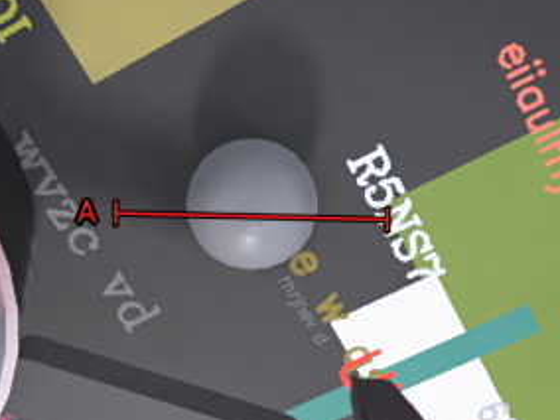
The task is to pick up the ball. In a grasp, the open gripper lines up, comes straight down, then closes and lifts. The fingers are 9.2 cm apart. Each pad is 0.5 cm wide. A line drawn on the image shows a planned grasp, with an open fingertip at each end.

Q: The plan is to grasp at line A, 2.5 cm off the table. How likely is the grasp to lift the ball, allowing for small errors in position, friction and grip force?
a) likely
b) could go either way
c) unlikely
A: a
